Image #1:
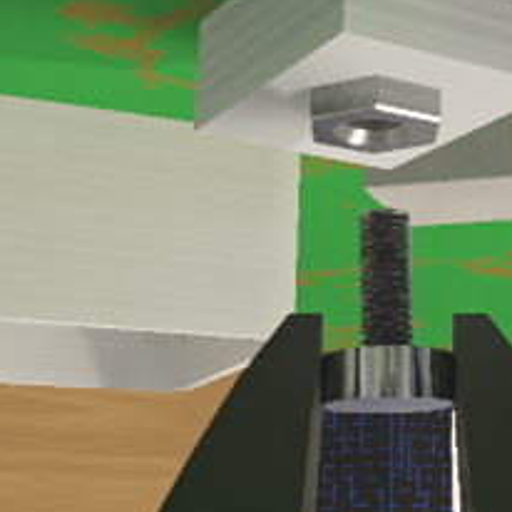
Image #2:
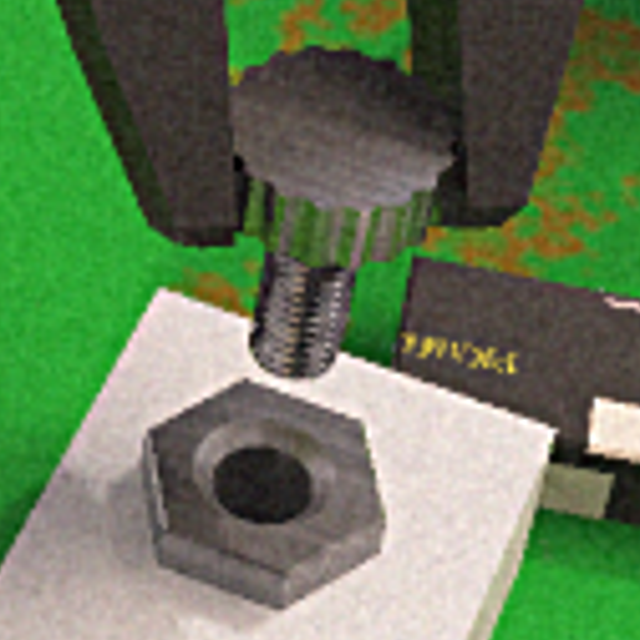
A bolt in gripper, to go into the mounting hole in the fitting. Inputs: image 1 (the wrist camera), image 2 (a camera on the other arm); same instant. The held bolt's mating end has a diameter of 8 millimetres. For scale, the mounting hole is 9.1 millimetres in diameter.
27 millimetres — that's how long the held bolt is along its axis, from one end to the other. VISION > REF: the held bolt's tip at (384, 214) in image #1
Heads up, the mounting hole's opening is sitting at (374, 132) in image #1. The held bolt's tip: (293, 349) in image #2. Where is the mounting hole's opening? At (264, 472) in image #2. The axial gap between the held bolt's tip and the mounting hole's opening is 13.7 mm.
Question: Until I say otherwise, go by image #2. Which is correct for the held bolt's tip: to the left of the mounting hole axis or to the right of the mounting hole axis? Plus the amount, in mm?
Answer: right, 0.7 mm
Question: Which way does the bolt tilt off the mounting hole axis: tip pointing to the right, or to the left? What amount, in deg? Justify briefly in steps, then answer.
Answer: Tip at (293, 349)
20 mm back along its center line: (325, 189)
If it were straight, that would be at (321, 190)
The difference has a component of 4.4 px to the right
At about 12.3 px/mm, that's 4.4 / 12.3 = 0.4 mm
Its back end leans asin(0.4 / 20) = 1° that way, so its tip points to the left
Answer: left, 1°
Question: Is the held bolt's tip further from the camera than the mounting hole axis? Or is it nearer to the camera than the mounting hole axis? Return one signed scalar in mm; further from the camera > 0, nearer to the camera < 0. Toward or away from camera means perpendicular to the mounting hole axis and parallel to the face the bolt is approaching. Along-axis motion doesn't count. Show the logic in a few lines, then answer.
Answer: Image #2: tip at (293, 349), mounting hole at (264, 472)
Image #1: tip at (384, 214), mounting hole at (374, 132)
Let g be the gap along the axis, d the offset away from image #2's camera, and s the offset to the right in image #2
s ≈ 0.7 mm
In image #2 it looks 10.9 mm out along the axis: 0.64 g + 0.77 d = 10.9
In image #1 it looks 12.2 mm out along the axis: 0.95 g - 0.31 d + 0.1 s = 12.2
Solving: g = 13.7 mm, d = 2.8 mm
Answer: 2.8
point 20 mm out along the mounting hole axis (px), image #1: (374, 259)
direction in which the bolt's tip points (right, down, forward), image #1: [-0.02, -0.91, 0.41]
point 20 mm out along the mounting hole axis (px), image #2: (290, 323)
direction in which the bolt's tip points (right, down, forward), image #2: [-0.05, 0.71, 0.70]
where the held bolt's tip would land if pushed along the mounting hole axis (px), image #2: (276, 450)
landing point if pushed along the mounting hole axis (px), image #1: (384, 127)
